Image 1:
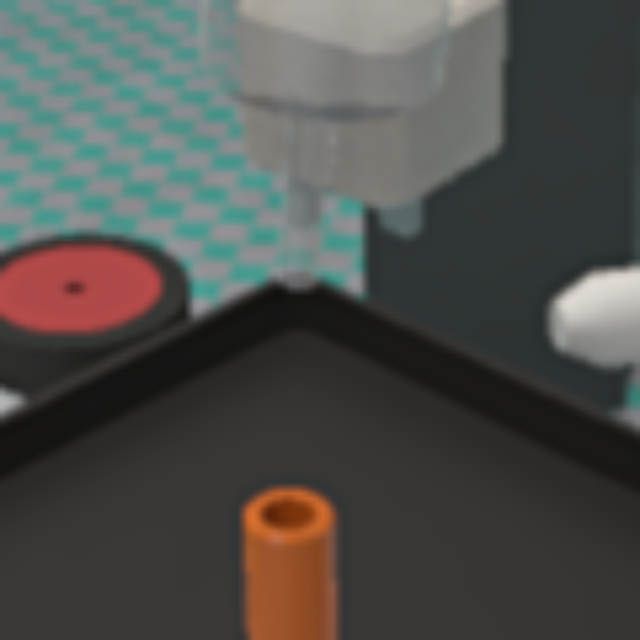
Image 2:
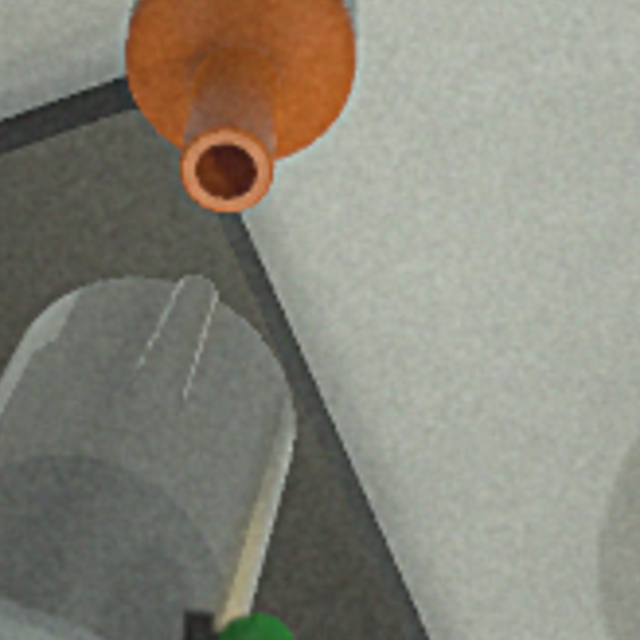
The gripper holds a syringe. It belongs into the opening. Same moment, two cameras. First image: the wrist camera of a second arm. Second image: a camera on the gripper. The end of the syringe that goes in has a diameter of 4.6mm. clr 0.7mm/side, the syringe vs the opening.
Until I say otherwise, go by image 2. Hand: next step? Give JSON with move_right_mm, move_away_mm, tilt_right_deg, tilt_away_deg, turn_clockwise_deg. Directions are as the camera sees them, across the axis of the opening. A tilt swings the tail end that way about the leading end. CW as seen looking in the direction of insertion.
{"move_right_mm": 1.3, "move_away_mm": 1.3, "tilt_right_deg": 6, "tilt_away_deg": 4, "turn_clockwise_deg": 0}
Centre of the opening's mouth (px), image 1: (288, 513)
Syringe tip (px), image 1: (296, 277)
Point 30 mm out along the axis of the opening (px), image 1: (279, 258)
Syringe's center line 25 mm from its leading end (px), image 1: (321, 47)
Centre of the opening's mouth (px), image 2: (226, 171)
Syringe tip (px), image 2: (195, 294)
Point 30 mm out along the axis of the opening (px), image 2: (208, 319)
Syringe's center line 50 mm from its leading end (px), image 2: (77, 590)
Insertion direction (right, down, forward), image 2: [0.17, -0.34, 0.92]
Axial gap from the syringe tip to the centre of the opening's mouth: 28.3 mm
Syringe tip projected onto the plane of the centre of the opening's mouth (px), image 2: (213, 157)
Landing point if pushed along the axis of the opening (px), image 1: (304, 518)
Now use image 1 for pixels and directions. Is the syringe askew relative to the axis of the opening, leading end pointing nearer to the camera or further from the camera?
Further
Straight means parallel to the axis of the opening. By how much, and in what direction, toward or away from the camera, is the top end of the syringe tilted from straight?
2° toward the camera
